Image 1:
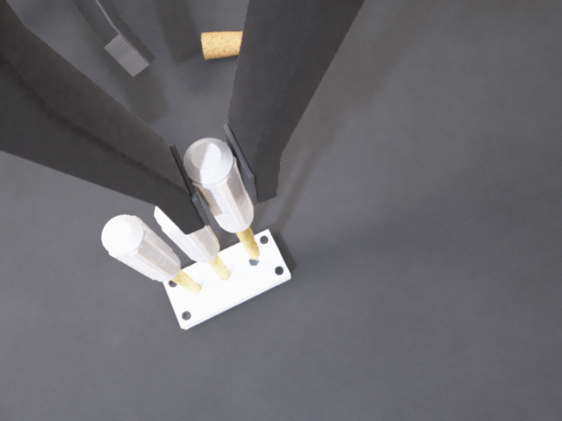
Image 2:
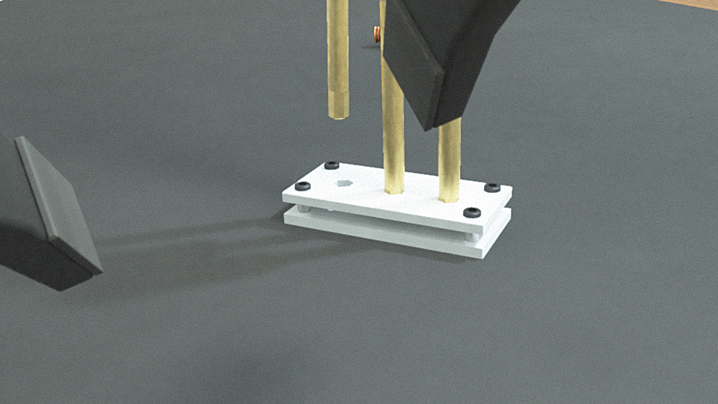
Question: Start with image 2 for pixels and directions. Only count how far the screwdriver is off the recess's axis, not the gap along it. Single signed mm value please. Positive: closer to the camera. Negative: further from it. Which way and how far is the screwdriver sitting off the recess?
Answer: -2.9
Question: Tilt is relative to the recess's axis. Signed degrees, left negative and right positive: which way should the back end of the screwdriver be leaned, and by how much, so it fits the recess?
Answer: -2°
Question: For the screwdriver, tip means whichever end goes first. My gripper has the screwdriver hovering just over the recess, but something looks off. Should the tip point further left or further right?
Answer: Further right.
